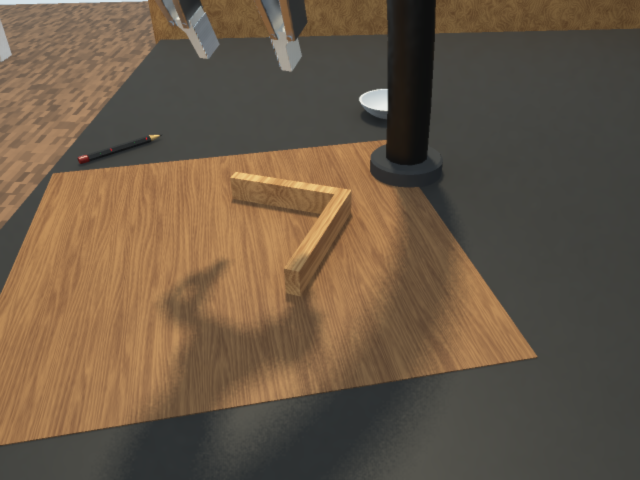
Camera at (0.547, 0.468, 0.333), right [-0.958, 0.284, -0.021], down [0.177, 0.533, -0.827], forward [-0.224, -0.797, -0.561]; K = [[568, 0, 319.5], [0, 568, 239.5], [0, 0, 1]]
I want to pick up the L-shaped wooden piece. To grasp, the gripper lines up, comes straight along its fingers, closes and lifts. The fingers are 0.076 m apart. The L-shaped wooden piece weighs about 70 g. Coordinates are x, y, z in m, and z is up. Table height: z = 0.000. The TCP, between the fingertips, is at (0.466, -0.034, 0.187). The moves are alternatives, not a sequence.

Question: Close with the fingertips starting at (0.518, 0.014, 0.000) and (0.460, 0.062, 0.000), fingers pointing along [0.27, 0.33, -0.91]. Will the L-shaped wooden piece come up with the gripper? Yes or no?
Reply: No

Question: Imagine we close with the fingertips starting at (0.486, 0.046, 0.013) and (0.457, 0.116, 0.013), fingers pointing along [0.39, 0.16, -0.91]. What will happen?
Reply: It slips out as the fingers close.

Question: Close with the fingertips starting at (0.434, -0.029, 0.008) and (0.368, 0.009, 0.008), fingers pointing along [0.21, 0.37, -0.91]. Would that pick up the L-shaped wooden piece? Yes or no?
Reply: Yes

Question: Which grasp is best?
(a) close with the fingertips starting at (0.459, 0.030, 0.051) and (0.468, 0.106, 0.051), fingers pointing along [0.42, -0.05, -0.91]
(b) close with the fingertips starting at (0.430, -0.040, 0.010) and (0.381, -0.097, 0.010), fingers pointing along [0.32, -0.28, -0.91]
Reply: (b)

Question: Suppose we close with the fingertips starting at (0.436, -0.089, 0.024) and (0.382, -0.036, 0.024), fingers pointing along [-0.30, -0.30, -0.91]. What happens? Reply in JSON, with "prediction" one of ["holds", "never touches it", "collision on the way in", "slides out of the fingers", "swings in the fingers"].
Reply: {"prediction": "collision on the way in"}
